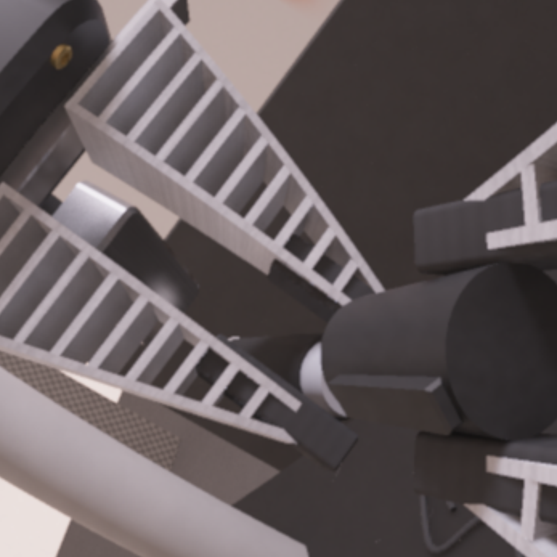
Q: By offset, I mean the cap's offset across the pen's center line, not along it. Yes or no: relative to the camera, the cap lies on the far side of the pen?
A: No
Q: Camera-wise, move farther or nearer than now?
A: Farther
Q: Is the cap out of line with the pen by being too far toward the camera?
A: Yes
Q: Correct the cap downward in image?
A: Yes
